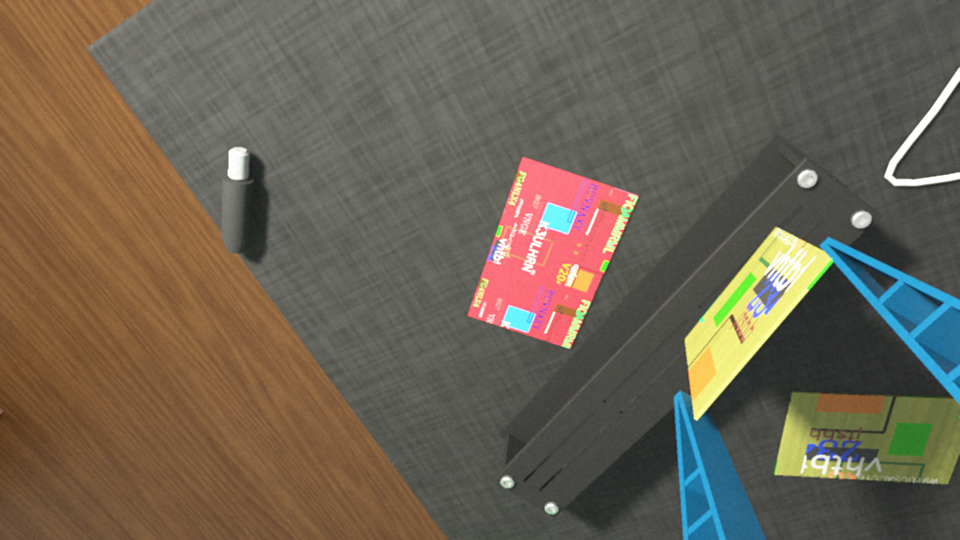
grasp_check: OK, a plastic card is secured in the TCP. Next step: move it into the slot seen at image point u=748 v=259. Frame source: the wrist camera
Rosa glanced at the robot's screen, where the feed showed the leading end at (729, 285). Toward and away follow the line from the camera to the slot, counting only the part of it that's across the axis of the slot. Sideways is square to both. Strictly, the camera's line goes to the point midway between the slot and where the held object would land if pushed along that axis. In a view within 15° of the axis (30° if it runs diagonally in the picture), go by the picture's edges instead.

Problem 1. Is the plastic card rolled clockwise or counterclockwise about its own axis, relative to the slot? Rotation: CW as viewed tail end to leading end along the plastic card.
counterclockwise
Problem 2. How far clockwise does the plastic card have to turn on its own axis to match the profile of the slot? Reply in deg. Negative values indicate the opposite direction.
3.3
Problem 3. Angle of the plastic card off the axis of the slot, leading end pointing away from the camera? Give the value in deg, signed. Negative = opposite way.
19.5
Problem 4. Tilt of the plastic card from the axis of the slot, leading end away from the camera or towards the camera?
away
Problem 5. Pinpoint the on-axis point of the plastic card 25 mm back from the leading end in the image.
(736, 297)
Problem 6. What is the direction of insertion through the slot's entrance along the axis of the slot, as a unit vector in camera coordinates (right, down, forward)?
[0.12, -0.44, 0.89]
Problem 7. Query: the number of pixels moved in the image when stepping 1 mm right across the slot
2.7
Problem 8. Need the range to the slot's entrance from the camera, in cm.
27.6 cm
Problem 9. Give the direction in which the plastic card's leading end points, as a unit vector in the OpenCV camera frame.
[0.27, -0.15, 0.95]
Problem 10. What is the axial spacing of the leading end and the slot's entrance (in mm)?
13.8
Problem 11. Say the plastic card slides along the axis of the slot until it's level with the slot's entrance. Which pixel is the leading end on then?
(722, 269)
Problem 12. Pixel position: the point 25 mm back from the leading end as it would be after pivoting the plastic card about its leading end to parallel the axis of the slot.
(746, 318)
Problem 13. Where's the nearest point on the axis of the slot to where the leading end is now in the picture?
(758, 274)
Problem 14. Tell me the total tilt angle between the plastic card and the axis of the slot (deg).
19.6
